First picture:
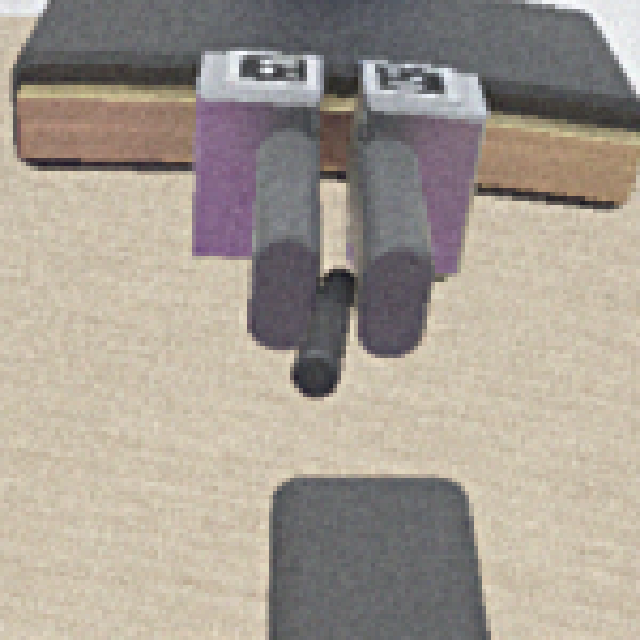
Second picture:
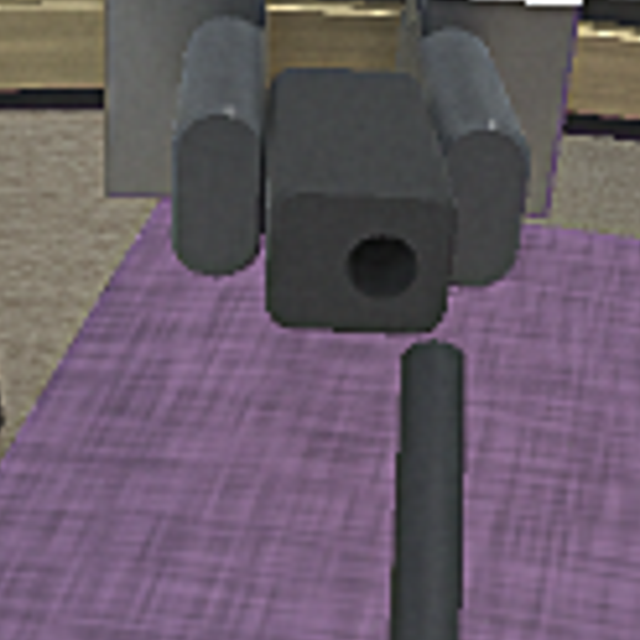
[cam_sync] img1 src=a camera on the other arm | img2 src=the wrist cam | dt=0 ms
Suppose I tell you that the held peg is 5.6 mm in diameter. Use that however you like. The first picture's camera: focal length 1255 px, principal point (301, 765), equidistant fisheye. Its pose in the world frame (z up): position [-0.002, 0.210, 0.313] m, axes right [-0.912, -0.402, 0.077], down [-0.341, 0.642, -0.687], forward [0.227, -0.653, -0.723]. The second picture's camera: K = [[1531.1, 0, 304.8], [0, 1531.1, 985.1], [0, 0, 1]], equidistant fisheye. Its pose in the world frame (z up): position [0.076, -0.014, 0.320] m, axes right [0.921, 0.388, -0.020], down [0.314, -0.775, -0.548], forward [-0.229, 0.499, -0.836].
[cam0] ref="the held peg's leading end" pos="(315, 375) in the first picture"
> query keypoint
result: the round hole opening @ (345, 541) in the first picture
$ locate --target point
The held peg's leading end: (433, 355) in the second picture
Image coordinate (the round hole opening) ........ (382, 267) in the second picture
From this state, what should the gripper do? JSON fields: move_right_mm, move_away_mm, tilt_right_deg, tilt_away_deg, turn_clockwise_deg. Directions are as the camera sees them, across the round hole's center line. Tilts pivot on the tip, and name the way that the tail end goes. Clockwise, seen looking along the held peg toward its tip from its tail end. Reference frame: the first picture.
{"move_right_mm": 2.6, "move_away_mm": 3.2, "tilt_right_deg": -3, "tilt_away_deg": -21, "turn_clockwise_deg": 0}
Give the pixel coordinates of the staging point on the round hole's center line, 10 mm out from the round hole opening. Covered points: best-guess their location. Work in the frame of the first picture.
(343, 478)
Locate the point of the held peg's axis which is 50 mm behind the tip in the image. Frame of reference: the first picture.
(334, 302)
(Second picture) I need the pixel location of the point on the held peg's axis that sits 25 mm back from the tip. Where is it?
(426, 593)
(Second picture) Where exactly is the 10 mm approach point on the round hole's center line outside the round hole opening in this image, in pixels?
(388, 311)
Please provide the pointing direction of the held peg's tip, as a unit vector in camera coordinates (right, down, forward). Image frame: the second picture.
[0.06, -0.95, 0.30]
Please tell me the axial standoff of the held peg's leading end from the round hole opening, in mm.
24.5 mm
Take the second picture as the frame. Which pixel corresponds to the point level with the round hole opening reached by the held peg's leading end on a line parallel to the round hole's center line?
(411, 241)
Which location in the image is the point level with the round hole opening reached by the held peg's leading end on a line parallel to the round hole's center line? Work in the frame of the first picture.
(317, 516)
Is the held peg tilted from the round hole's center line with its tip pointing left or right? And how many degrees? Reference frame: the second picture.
right, 8 deg
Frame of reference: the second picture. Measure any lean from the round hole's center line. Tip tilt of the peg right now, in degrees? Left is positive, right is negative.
-8°
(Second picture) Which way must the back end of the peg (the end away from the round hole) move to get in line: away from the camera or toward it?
Toward it
